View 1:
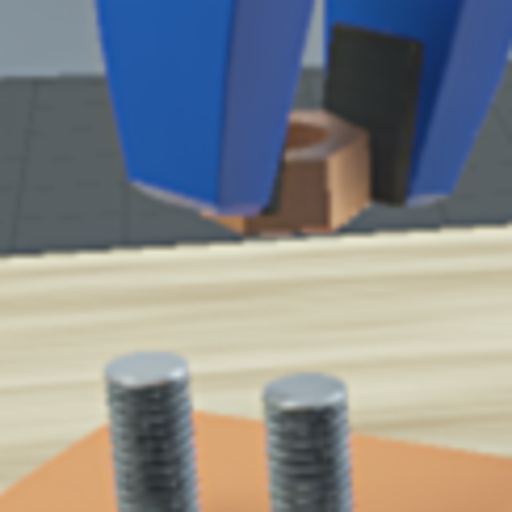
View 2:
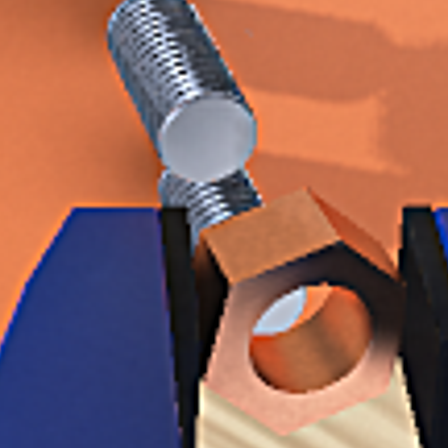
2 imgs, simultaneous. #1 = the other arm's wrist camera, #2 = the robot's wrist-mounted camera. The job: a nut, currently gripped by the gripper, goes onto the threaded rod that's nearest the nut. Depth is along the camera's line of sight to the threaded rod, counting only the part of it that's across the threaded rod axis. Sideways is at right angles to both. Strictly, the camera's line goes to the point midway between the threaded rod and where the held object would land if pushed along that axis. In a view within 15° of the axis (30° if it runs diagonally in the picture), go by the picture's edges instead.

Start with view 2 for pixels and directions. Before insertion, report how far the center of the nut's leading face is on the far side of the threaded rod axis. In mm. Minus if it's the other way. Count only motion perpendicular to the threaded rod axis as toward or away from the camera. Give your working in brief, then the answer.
View 2: leading end at x=276, y=282, threaded rod at x=209, y=140
View 1: leading end at x=285, y=208, threaded rod at x=304, y=387
Let g be the gap along the axis, d the offset away from view 2's camera, and s the offset to the right in view 2
s ≈ -0.4 mm
In view 2 it looks 13.0 mm out along the axis: 0.57 g + 0.82 d = 13.0
In view 1 it looks 19.8 mm out along the axis: 0.93 g + 0.14 d - 0.35 s = 19.8
Solving: g = 20.9 mm, d = 1.3 mm
Final answer: 1.3

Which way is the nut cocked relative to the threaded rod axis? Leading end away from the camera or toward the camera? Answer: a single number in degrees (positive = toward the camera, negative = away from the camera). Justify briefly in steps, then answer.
If it were straight, the nut would be seen about 39° from end-on
It's seen about 38° from end-on
Its back end leans 39 - 38 = 1° toward the camera, so its leading end points away from the camera
Final answer: -1

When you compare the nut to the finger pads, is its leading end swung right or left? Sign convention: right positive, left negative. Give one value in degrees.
-14
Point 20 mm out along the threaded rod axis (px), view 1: x=294, y=219
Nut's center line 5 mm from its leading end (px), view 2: x=296, y=315
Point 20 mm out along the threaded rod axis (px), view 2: x=272, y=262
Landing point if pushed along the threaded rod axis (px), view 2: x=209, y=152
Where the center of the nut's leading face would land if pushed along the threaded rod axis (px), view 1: x=295, y=385
